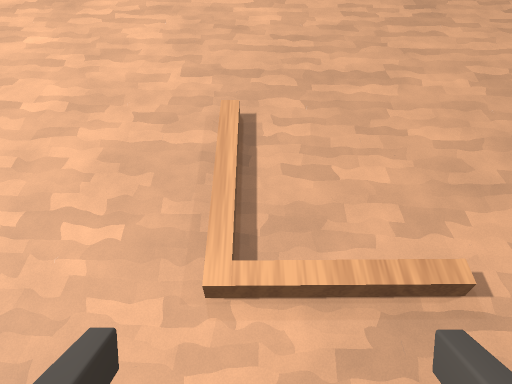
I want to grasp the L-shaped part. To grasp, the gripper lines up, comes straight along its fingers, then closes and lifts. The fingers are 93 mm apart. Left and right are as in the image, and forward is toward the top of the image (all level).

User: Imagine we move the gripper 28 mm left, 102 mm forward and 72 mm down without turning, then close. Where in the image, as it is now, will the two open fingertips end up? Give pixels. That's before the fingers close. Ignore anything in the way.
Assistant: (147, 218) and (296, 218)

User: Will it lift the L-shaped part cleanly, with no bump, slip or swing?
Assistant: Yes.

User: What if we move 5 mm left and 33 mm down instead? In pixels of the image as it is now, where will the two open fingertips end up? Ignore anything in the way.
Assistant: (131, 379) and (387, 381)

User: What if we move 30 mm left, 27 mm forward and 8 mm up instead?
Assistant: (38, 258) and (322, 258)
